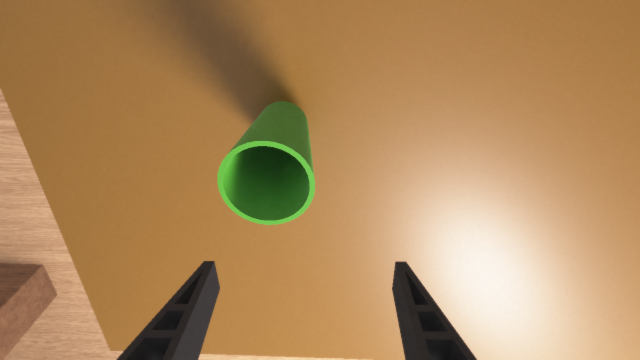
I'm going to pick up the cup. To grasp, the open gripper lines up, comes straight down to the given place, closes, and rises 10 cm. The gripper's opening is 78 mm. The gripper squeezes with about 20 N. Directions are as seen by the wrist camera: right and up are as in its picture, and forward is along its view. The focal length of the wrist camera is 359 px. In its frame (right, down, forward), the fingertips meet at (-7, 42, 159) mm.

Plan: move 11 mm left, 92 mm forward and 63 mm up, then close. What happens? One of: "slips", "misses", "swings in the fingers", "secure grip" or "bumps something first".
bumps something first

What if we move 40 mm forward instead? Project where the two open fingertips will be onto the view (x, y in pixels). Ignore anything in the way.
(237, 256) and (378, 256)

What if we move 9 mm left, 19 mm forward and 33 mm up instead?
(209, 198) and (367, 198)

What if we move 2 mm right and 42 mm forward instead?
(242, 255) and (382, 255)

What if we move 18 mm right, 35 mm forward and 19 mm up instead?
(269, 223) and (413, 223)
